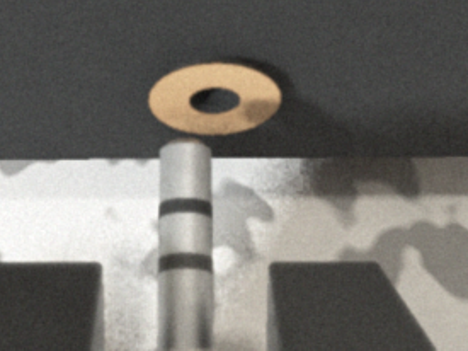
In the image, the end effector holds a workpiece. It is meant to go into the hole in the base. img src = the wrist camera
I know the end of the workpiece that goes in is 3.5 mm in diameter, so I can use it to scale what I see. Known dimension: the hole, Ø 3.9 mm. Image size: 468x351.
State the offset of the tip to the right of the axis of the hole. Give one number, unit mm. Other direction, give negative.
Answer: -2.1
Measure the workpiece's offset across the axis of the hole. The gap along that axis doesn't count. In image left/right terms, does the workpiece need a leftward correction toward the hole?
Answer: No
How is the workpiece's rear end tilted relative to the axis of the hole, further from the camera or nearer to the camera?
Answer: further
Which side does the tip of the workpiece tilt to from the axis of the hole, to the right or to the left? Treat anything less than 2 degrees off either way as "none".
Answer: none
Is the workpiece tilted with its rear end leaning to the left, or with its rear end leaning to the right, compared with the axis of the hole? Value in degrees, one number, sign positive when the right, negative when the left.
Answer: -1
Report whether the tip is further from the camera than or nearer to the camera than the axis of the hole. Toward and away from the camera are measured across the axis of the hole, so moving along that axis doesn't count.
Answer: nearer
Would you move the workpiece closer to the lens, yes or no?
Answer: No
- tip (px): [185, 145]
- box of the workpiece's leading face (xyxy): [167, 138, 203, 151]
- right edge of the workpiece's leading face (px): [203, 145]
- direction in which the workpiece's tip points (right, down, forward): [0.00, -0.84, 0.54]
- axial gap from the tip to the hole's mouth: 5.8 mm
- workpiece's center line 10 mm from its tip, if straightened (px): [186, 290]
